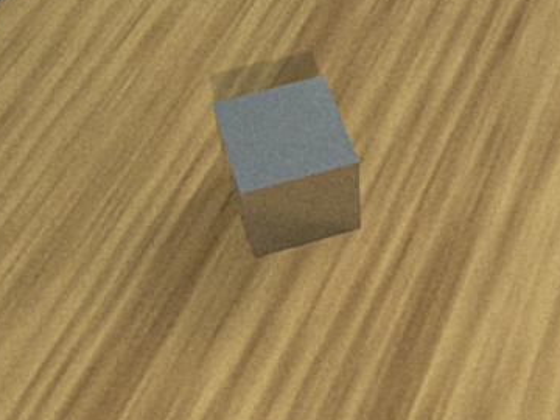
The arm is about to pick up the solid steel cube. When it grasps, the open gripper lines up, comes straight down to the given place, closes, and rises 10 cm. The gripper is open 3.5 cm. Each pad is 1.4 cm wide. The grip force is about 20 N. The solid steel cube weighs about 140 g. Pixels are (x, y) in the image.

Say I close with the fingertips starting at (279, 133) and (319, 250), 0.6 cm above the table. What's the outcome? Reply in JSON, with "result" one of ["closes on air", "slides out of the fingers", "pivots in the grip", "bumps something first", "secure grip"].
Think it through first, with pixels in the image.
Way in: clear.
The fingers overlap it by 2.0 cm from their tips.
Width at the pads: 2.5 cm
Once gripped, the pads press on it head-on.
Weight: about 140 g
Center of mass: (288, 167), 0.2 cm horizontally from the middle of where it's gripped
The pads can hold that.
Answer: {"result": "secure grip"}
